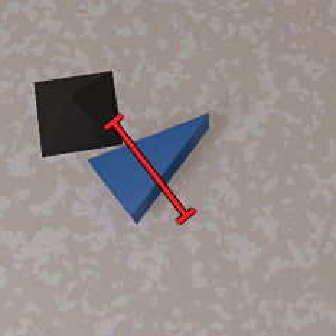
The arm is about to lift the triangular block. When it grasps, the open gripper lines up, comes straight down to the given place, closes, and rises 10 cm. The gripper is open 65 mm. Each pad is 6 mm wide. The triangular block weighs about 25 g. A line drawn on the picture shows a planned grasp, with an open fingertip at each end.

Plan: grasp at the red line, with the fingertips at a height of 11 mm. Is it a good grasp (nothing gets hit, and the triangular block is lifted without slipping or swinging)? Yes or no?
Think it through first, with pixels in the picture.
Open fingertips: (113, 121) and (185, 215)
Way in: clear.
The fingers overlap it by 12 mm from their tips.
Width at the pads: 25 mm
Once gripped, the pads press on it about 15° from head-on.
Weight: about 25 g
Center of mass: (145, 168), 2 mm horizontally from the middle of where it's gripped
The pads can hold that.
Answer: Yes
